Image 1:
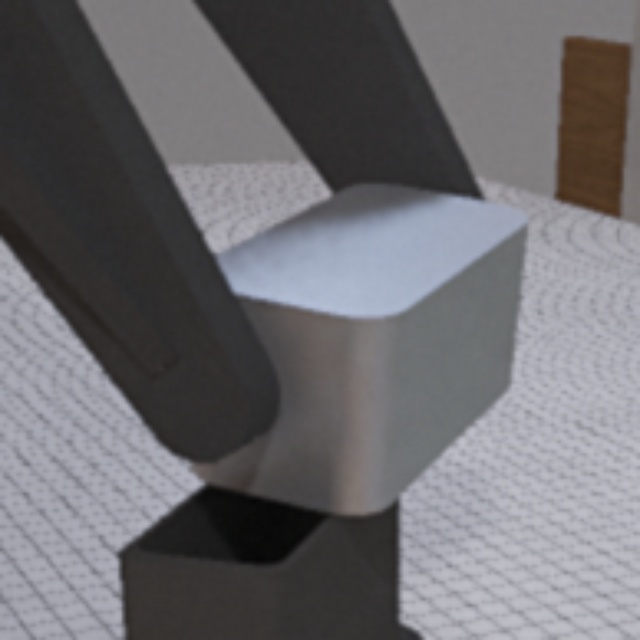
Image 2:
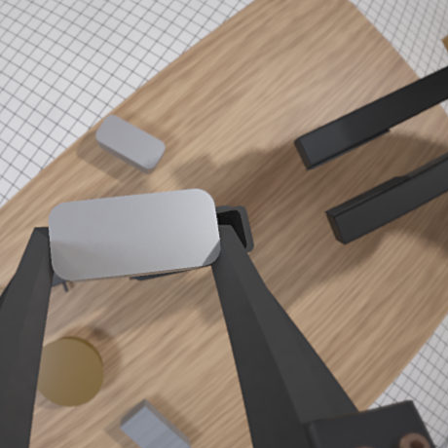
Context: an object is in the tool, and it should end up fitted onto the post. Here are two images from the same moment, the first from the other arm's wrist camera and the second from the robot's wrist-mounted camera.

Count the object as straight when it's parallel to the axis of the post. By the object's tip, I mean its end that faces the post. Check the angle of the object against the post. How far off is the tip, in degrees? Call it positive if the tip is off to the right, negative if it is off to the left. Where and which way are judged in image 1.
-3°
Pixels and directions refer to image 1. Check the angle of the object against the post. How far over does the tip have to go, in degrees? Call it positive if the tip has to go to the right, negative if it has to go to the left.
+3°
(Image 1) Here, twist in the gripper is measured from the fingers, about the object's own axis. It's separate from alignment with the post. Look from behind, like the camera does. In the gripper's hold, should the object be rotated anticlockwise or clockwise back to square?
It should be rotated clockwise by 6 degrees.
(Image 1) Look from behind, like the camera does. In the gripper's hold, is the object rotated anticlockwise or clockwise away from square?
It's rotated anticlockwise by 6 degrees.
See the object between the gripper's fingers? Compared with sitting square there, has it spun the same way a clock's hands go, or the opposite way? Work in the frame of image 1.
It has spun the opposite way to a clock's hands, by 6°.
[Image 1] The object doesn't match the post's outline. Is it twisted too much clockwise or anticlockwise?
clockwise
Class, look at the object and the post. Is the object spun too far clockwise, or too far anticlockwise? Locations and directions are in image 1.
clockwise
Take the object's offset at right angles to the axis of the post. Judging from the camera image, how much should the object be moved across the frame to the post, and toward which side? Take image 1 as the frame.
7.8 mm toward the left
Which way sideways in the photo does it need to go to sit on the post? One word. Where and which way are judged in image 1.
left
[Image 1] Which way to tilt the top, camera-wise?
Away from the camera.
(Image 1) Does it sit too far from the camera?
Yes.
